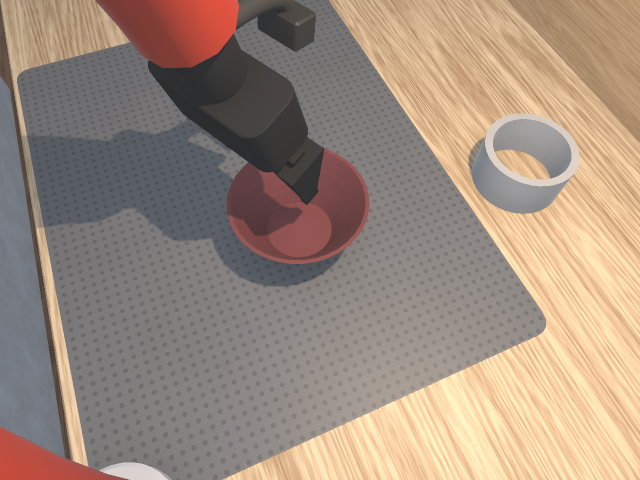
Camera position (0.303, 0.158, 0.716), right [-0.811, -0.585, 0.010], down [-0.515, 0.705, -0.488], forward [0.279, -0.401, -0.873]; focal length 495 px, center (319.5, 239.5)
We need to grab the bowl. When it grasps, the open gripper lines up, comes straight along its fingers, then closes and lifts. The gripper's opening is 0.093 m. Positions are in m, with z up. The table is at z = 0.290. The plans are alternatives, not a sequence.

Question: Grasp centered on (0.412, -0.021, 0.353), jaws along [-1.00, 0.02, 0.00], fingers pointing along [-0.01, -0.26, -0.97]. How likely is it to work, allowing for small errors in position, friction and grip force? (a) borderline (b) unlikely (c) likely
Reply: b

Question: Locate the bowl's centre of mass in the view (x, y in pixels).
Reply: (299, 217)

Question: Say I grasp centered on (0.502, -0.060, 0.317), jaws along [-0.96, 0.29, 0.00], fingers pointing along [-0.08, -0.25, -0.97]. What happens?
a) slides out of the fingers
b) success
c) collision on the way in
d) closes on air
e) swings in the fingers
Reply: e
